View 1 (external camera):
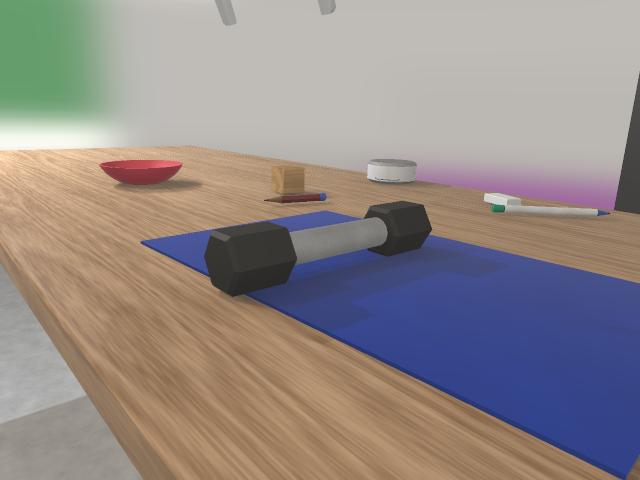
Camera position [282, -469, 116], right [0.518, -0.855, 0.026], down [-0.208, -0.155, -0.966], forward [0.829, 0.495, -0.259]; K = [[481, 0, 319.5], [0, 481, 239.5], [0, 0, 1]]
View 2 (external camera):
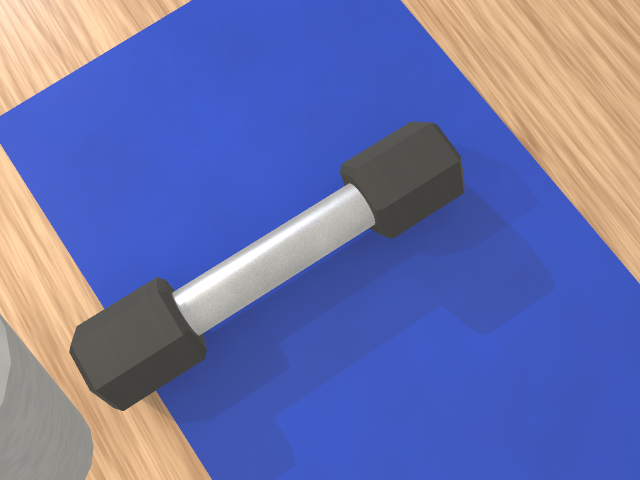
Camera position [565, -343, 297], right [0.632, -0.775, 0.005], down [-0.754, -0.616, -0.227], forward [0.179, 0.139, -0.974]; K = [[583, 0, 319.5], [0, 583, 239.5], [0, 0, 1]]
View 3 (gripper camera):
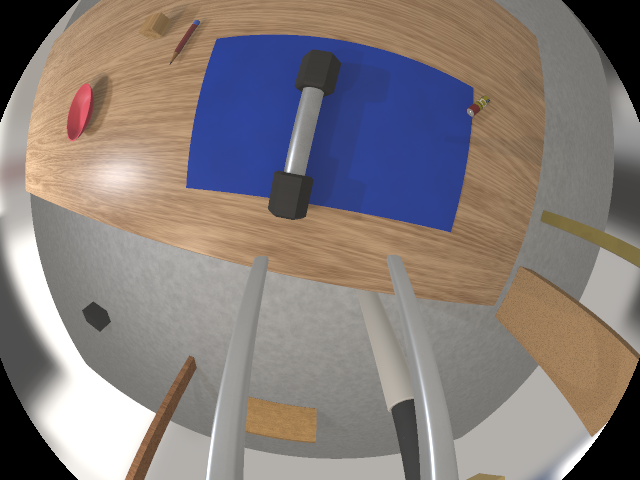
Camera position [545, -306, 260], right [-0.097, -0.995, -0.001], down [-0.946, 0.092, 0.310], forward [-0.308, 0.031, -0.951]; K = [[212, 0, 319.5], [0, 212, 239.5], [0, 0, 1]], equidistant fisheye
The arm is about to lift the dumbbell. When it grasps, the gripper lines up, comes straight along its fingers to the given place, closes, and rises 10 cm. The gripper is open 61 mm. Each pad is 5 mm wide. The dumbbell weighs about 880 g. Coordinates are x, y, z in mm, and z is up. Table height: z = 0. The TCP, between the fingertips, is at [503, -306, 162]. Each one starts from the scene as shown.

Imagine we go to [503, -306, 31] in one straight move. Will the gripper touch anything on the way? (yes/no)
yes

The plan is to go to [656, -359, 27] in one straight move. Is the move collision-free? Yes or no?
No

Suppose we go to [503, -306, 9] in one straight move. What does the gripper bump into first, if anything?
The dumbbell
